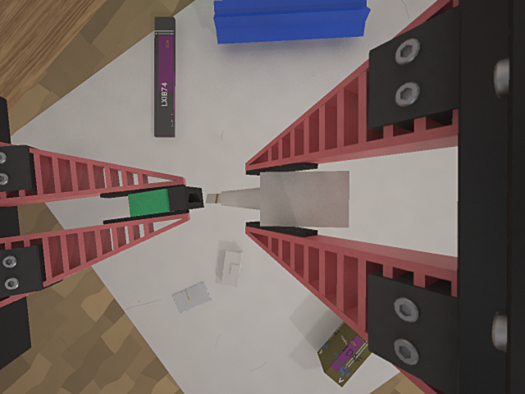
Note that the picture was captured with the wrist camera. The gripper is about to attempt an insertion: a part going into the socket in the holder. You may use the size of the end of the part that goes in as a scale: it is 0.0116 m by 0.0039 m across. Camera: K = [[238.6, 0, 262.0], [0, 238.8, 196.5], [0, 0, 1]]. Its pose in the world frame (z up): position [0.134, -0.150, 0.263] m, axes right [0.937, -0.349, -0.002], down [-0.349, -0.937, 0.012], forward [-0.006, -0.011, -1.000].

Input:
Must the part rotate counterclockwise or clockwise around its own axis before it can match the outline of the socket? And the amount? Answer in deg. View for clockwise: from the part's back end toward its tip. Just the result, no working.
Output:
Clockwise, 2 degrees
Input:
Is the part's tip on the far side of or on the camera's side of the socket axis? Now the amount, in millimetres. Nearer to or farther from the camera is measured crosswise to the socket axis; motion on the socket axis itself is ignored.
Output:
Camera's side, 1 mm
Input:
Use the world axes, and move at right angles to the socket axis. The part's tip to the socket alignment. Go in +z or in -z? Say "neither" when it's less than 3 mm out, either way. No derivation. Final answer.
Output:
neither
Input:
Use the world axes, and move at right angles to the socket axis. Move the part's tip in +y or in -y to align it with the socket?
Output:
+y
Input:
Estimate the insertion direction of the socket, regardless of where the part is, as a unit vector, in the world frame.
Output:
[-0.96, 0.21, -0.16]
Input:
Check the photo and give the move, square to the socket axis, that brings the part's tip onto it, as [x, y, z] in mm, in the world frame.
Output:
[0.5, 1.2, -1.3]
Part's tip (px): (210, 198)
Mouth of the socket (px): (194, 197)
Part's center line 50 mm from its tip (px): (333, 198)
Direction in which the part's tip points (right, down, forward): [-0.99, 0.00, 0.17]
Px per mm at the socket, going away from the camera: 1.0
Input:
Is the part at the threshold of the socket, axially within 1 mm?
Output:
No
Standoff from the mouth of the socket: 8 mm
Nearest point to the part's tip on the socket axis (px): (211, 195)
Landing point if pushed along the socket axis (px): (193, 200)
